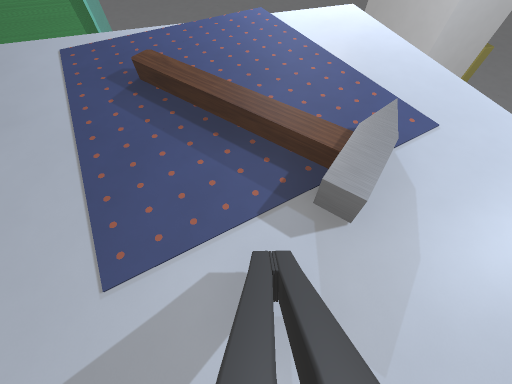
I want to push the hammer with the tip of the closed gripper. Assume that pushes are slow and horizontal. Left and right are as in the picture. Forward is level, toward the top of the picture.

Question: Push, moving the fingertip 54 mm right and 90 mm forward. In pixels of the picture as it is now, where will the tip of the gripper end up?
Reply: (335, 151)

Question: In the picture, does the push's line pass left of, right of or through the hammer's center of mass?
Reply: Through it

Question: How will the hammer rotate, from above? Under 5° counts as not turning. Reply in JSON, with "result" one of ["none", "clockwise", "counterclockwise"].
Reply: {"result": "none"}

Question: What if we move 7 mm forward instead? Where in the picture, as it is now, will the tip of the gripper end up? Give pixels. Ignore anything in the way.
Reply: (271, 253)
